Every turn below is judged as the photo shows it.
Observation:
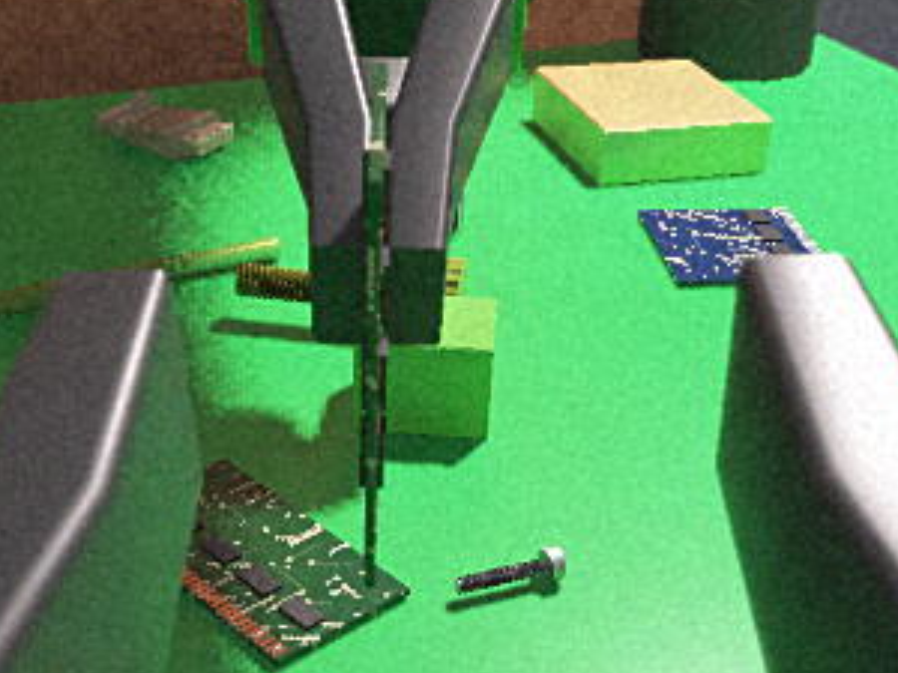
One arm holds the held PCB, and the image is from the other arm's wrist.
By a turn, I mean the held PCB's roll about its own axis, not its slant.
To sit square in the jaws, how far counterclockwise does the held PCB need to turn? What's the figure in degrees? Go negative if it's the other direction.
0

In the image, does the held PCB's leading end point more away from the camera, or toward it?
Toward

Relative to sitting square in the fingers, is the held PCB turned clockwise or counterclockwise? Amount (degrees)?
0°
